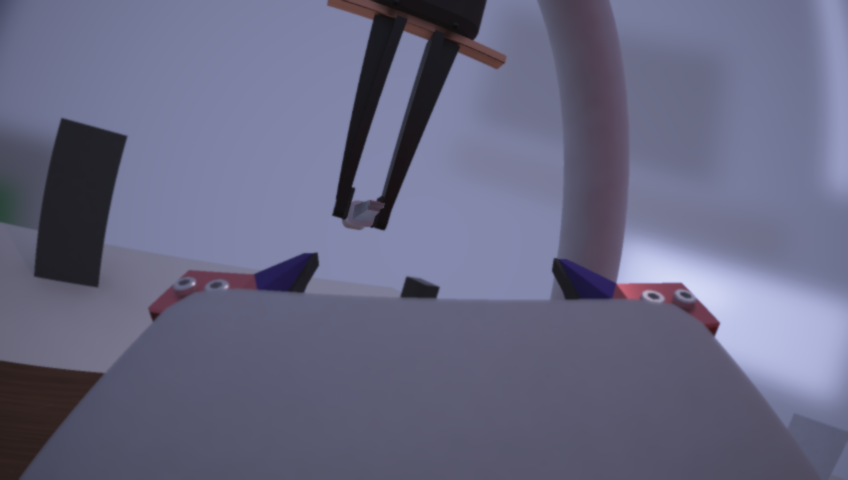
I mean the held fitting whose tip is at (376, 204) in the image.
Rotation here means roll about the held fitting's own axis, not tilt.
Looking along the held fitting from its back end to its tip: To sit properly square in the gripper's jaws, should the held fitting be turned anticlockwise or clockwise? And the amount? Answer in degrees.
7 degrees anticlockwise
